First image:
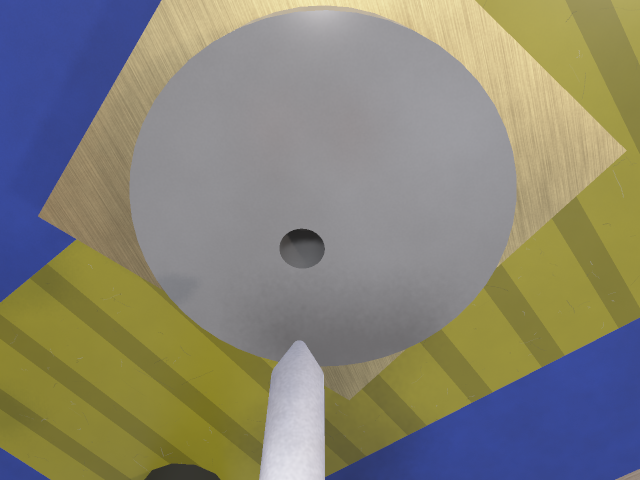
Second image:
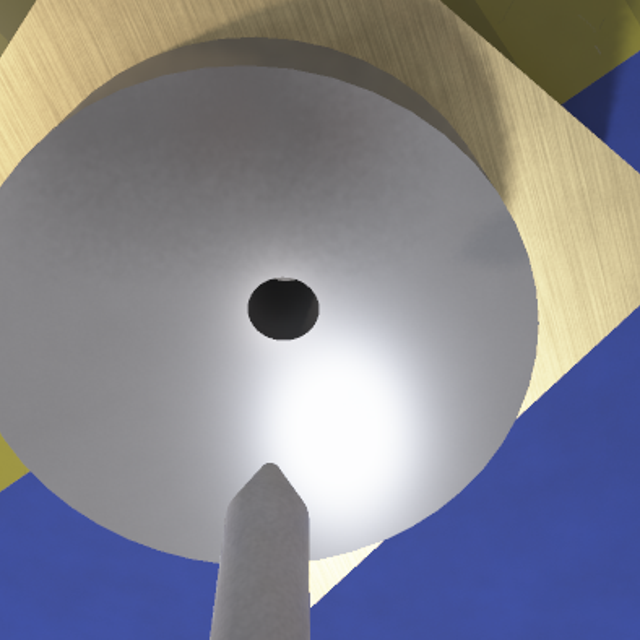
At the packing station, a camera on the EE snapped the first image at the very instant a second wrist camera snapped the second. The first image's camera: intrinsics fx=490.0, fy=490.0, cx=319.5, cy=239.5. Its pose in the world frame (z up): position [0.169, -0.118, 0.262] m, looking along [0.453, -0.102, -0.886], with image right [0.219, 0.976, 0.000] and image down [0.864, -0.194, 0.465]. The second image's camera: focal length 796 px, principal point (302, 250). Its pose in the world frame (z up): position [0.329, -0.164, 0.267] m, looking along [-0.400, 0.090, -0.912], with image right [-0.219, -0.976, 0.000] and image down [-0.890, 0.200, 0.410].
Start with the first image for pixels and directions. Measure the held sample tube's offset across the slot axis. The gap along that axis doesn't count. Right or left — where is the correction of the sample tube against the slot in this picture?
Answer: Left

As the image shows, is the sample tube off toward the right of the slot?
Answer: Yes

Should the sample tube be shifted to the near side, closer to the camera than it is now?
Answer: No

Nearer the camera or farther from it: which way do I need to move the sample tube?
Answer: Farther from it.

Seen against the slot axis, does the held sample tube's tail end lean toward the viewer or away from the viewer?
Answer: Away
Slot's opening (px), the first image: (302, 249)
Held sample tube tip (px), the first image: (299, 345)
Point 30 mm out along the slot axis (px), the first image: (298, 298)
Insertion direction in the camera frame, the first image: [0.00, -0.46, 0.89]
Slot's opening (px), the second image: (283, 309)
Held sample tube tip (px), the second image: (270, 470)
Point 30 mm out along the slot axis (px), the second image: (280, 386)
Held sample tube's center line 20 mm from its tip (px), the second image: (264, 562)
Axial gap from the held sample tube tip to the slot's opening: 52.2 mm
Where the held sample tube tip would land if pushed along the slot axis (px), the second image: (278, 313)
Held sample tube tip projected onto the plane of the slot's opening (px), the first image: (305, 246)

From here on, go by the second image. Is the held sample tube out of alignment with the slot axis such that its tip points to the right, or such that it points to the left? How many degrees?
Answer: 0 deg
